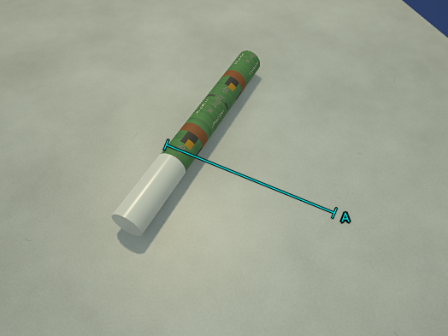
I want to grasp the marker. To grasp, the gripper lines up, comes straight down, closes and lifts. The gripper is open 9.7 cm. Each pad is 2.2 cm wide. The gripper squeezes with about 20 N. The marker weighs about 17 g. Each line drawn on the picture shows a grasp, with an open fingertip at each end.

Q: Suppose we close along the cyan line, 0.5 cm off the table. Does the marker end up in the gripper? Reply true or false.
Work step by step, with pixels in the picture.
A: Open fingertips: [166, 144] and [334, 212]
Way in: clear.
The fingers overlap it by 1.1 cm from their tips.
Width at the pads: 2.0 cm
Once gripped, the pads press on it head-on.
Weight: about 17 g
Center of mass: [199, 128], 1.7 cm horizontally from the middle of where it's gripped
The pads can hold that.
Answer: true
